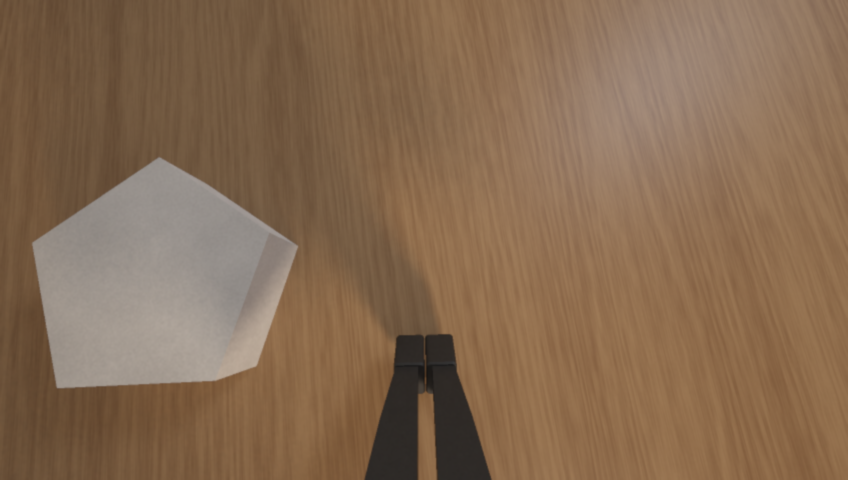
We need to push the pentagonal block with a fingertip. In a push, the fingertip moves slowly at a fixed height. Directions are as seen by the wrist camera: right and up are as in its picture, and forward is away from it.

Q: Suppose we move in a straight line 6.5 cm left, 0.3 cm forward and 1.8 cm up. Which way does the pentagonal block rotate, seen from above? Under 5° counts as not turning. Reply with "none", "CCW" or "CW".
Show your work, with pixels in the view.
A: The push goes from (424, 348) to (234, 293).
In the view, it goes mostly left.
The center of mass is at (176, 279). Projected to the push's height, it's at (187, 280).
The push's line passes through the center of mass.
Pushing left, through the center of mass, slides it with almost no turn.
Answer: none
